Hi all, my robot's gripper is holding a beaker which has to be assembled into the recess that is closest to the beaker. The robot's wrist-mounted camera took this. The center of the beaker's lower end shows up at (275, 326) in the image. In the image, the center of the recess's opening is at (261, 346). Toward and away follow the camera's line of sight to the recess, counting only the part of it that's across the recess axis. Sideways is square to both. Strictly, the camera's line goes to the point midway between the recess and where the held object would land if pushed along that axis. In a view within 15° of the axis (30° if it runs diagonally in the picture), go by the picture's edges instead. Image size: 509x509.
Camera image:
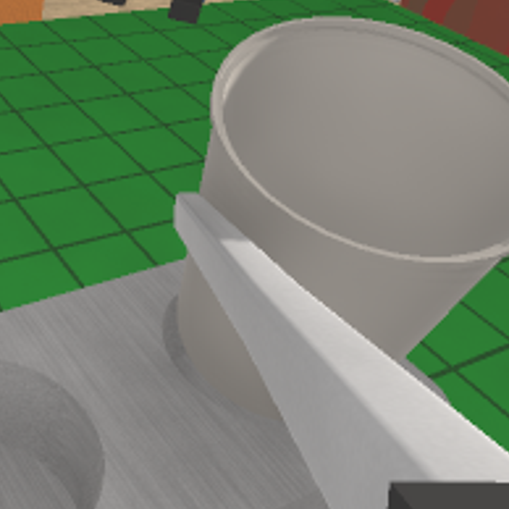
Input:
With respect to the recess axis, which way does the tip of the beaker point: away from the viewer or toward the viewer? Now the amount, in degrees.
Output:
Away, 17 degrees
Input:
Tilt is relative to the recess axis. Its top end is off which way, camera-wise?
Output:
Toward the camera.
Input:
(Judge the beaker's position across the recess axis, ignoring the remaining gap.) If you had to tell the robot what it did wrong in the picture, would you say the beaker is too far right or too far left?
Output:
I'd say it's too far right.
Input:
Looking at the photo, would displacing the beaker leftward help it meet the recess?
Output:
Yes
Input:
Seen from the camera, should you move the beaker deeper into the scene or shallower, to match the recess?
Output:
Deeper
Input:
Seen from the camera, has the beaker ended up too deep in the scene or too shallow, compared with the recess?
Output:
Too shallow
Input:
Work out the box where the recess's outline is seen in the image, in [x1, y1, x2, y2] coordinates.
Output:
[161, 279, 365, 430]
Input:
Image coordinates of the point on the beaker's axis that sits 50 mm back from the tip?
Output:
(331, 216)
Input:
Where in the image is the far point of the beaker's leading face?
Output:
(303, 254)
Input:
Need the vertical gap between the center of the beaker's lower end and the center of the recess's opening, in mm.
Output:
12.0 mm
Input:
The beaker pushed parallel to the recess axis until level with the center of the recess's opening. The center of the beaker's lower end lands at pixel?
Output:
(264, 357)
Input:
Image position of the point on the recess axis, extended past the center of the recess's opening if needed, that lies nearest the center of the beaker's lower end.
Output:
(272, 315)
